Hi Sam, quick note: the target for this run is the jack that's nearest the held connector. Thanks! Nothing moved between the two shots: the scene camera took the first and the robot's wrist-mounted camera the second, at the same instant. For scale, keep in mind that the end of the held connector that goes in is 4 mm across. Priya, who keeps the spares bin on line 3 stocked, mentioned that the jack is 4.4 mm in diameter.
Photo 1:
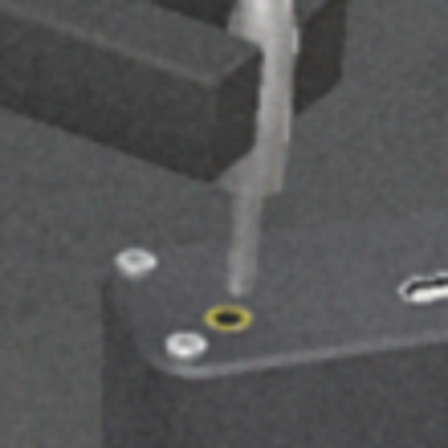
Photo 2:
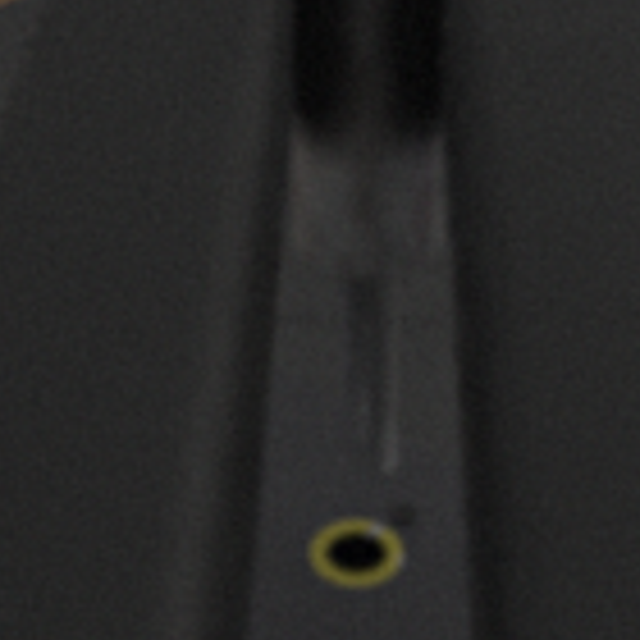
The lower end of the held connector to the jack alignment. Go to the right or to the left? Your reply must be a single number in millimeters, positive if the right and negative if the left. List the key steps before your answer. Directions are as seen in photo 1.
Tip at (239, 291), jack at (228, 318)
Gap along the axis ≈ 5.5 mm
Pushed straight in, it lands at (239, 325)
Its miss has a component of 11.0 px to the right
Scale that way ≈ 7.09 px/mm
Offset = 11.0 / 7.09 = 1.6 mm
=> -1.6
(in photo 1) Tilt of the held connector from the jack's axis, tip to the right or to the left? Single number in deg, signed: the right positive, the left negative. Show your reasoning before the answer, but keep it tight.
Tip at (239, 291)
30 mm back along its center line: (256, 102)
If it were straight, that would be at (243, 101)
The difference has a component of 12.7 px to the right
At about 7.32 px/mm, that's 12.7 / 7.32 = 1.7 mm
Its upper end leans asin(1.7 / 30) = 3° that way, so its tip points to the left
=> -3
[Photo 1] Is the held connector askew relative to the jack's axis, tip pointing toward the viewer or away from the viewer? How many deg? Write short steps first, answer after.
Tip at (239, 291)
30 mm back along its center line: (256, 102)
If it were straight, that would be at (243, 101)
The difference has a component of 1.2 px toward the viewer
At about 3.5 px/mm, that's 1.2 / 3.5 = 0.3 mm
Its upper end leans asin(0.3 / 30) = 1° that way, so its tip points away from the viewer
=> away, 1°
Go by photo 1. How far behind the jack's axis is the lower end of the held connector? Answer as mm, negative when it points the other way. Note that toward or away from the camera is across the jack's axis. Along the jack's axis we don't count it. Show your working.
Photo 1: tip at (239, 291), jack at (228, 318)
Photo 2: tip at (369, 467), jack at (356, 553)
Let g be the gap along the axis, d the offset away from photo 1's camera, and s the offset to the right in photo 1
s ≈ 1.5 mm
In photo 1 it looks 3.8 mm out along the axis: 0.86 g + 0.51 d = 3.8
In photo 2 it looks 0.8 mm across the axis (right is positive): -0.86 d - 0.51 s = 0.8
Solving: g = 5.5 mm, d = -1.8 mm
=> -1.8
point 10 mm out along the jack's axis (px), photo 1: (229, 256)
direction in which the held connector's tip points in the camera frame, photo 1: [-0.09, 0.79, 0.61]
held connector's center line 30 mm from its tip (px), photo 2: (368, 74)
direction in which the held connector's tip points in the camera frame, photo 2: [0.00, 0.94, 0.33]
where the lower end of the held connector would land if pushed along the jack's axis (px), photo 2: (367, 530)
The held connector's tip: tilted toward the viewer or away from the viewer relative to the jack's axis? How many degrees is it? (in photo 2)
toward, 3°
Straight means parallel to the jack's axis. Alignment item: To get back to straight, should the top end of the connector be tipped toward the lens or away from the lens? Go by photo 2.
The top end should be tipped 3° toward the lens.
